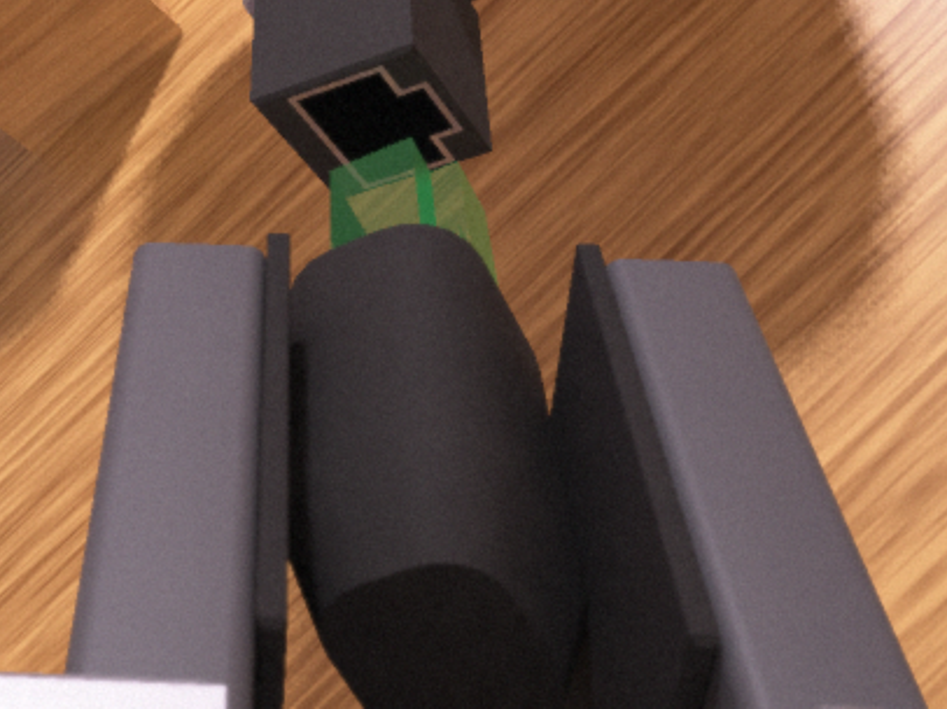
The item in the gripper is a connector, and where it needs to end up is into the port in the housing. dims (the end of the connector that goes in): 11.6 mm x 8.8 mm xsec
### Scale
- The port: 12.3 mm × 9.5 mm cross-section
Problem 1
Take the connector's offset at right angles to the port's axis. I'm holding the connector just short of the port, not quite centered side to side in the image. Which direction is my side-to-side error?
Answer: Rightward.
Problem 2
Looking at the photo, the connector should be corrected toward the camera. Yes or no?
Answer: No
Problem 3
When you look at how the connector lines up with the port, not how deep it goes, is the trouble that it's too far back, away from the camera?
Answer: No
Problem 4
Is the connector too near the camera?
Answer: Yes
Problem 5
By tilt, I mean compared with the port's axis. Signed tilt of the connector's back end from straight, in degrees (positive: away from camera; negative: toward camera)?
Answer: -21°
